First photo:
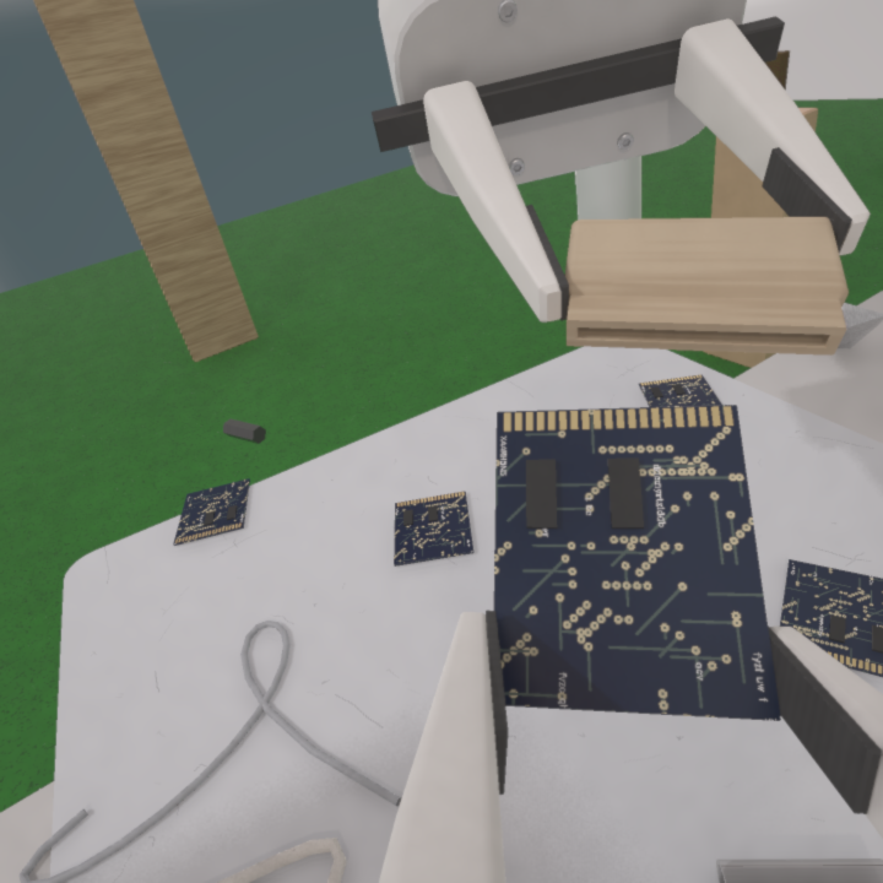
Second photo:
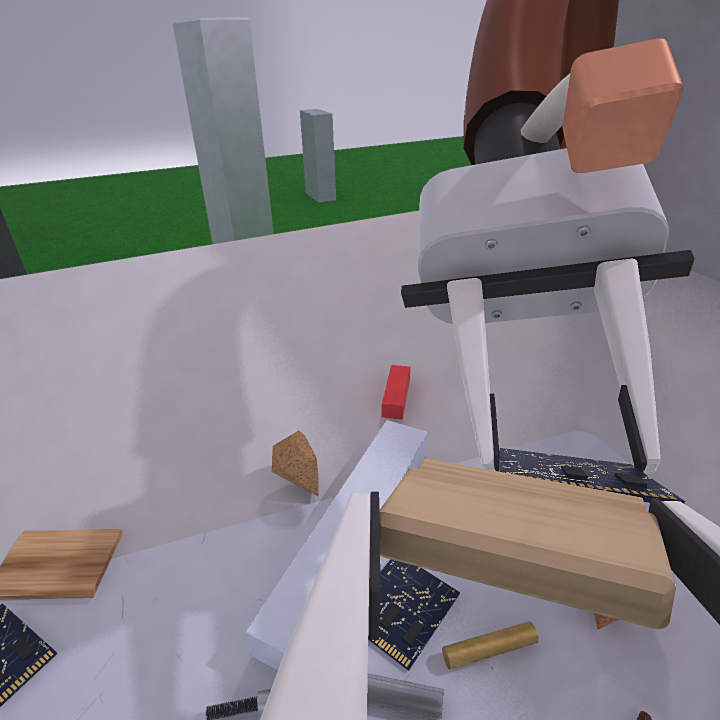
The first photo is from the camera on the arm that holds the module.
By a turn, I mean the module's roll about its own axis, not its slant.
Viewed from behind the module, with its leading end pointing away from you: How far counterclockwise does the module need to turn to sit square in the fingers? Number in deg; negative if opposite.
-9.6
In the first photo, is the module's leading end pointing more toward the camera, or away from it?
away
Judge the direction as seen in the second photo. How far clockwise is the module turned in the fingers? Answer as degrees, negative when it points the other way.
9.6
